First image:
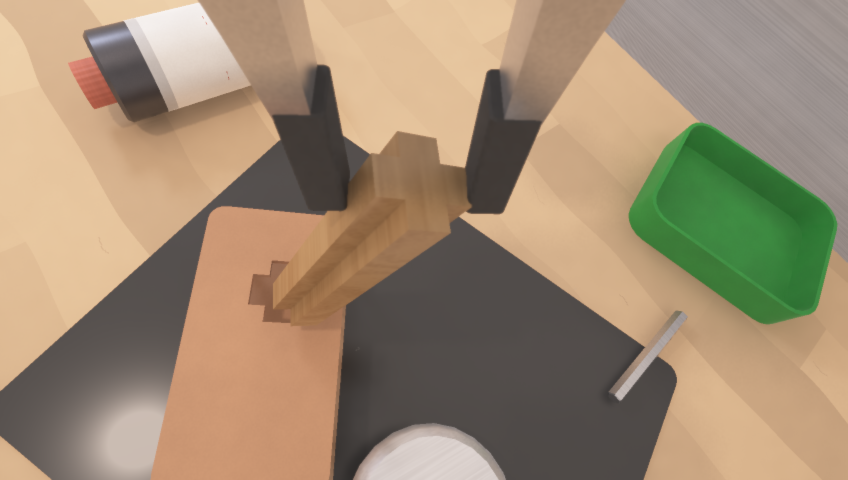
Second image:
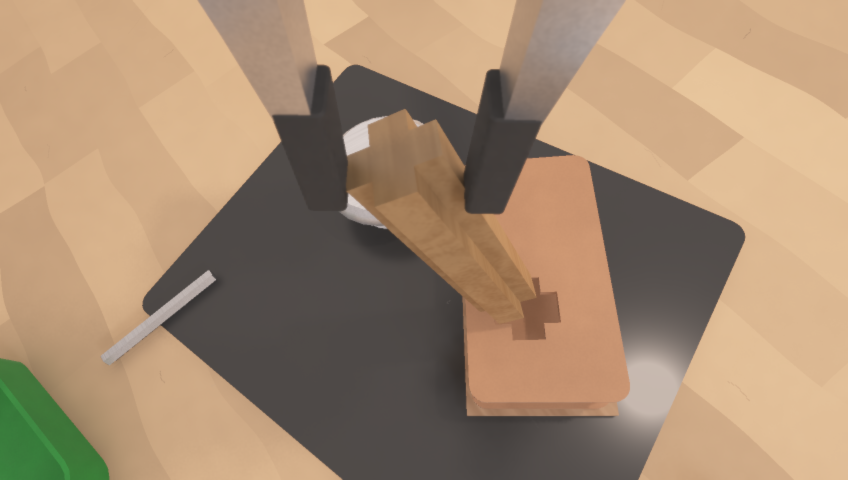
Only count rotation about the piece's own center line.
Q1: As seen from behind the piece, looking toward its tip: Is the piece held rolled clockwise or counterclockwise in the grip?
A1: counterclockwise

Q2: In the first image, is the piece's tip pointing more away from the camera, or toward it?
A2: away
